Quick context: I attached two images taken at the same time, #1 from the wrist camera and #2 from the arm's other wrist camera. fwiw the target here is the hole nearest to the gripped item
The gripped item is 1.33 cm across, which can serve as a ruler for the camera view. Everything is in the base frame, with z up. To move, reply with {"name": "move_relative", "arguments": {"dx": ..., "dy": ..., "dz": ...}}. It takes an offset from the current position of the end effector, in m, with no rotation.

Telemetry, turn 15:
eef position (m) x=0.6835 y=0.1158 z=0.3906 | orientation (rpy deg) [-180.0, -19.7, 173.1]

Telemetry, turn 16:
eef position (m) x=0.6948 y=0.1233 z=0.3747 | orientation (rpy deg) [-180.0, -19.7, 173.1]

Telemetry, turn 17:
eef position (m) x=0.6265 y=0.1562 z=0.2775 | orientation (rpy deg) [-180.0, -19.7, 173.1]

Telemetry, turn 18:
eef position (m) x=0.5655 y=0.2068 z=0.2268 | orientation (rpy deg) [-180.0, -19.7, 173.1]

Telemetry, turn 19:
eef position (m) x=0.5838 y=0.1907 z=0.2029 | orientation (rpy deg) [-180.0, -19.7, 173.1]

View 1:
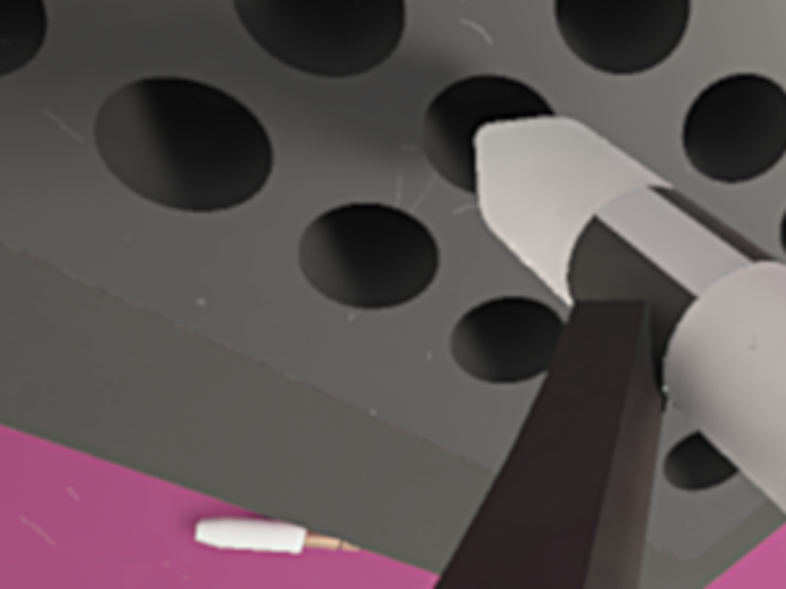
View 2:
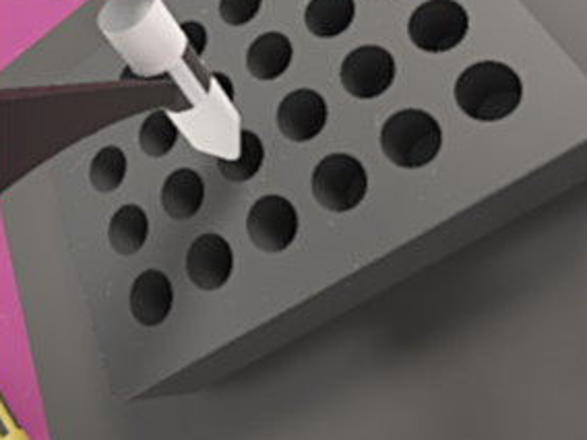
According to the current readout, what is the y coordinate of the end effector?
0.1907
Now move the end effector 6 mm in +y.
{"name": "move_relative", "arguments": {"dx": 0.0000, "dy": 0.0060, "dz": 0.0000}}
